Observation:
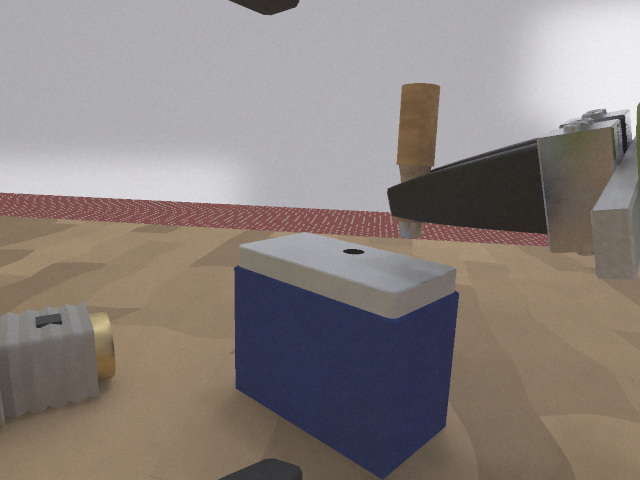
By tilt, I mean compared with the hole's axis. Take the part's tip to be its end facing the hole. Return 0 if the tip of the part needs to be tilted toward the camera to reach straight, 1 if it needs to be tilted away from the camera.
1
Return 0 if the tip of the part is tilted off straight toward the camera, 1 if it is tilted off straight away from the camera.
0
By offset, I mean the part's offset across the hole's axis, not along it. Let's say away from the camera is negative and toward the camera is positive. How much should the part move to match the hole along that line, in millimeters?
-8 mm
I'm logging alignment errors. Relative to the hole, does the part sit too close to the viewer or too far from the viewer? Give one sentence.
It sits too close to the viewer.
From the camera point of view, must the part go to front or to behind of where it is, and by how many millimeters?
To behind, 8 mm
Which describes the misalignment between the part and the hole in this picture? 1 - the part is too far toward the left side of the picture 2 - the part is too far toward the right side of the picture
2
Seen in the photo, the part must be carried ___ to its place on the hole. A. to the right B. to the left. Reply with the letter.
B
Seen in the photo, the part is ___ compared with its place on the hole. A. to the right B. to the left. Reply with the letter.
A
